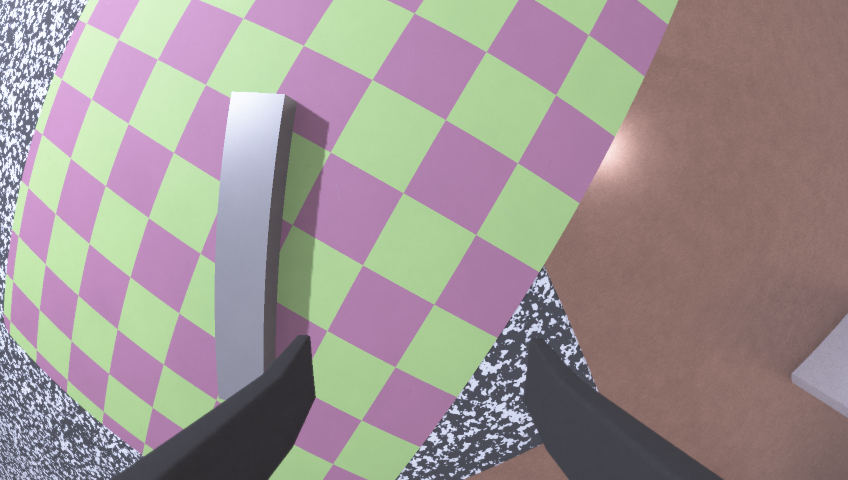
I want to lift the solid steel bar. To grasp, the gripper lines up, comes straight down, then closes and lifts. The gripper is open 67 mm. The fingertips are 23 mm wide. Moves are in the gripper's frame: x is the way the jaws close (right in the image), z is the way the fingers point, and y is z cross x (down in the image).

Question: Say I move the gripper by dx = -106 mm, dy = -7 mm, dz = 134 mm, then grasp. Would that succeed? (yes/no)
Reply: yes

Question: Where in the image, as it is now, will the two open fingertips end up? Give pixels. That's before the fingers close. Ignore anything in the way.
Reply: (214, 256) and (305, 258)
